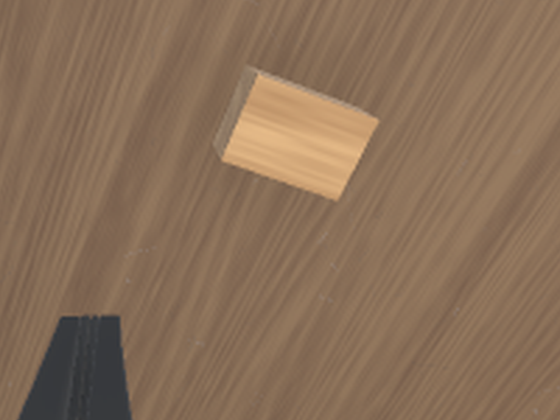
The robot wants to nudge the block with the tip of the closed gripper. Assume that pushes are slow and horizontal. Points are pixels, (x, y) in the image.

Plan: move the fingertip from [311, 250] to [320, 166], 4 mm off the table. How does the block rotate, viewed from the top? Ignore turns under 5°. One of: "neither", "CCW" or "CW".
CCW
